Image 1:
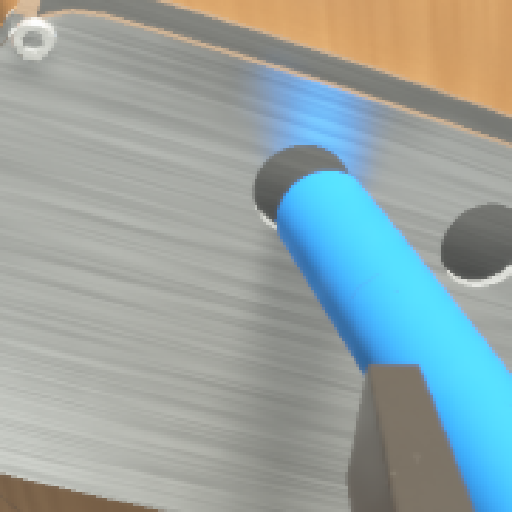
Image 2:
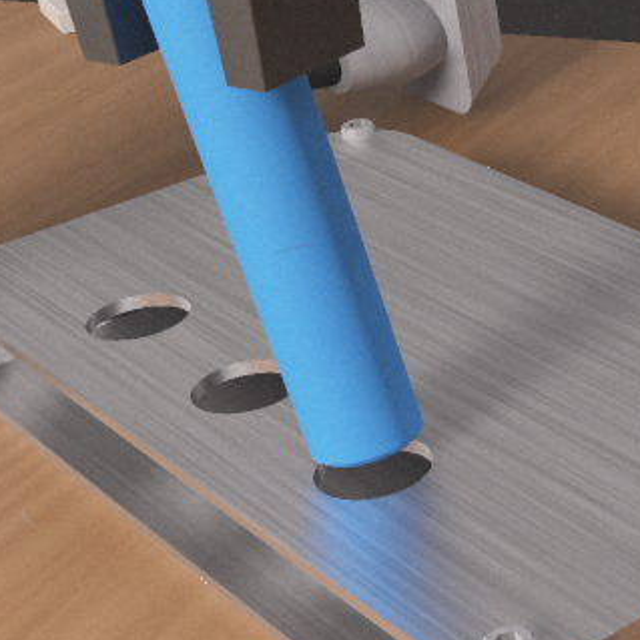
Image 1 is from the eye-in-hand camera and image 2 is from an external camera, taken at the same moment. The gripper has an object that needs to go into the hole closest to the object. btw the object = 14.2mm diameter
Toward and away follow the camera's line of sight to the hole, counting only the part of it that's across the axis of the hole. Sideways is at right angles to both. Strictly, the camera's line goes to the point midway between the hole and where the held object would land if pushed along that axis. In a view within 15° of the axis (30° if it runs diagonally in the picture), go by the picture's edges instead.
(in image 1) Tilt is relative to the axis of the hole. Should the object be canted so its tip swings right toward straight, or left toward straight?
Right
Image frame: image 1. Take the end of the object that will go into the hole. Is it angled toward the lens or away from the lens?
Toward the lens
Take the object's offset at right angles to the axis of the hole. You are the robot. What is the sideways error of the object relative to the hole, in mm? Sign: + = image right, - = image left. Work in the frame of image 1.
+1.5 mm
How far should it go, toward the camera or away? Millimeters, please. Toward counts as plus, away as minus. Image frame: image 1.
+3.7 mm
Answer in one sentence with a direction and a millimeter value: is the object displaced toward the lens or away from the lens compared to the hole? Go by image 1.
It is displaced 3.7 mm away from the lens.
